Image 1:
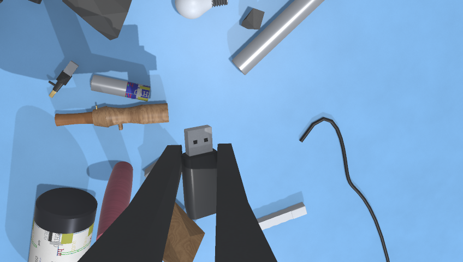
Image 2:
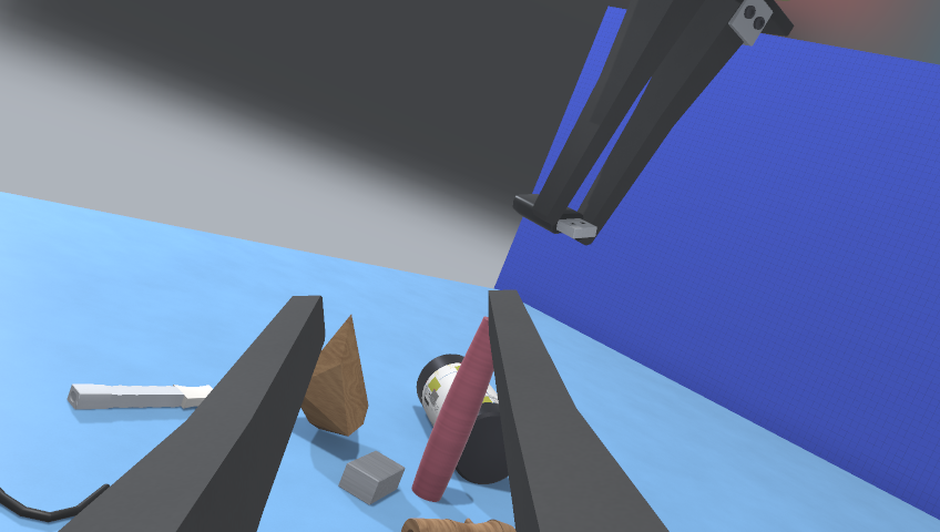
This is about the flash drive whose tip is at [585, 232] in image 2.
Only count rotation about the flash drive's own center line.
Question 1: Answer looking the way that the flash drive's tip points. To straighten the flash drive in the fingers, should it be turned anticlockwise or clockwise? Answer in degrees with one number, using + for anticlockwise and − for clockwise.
28
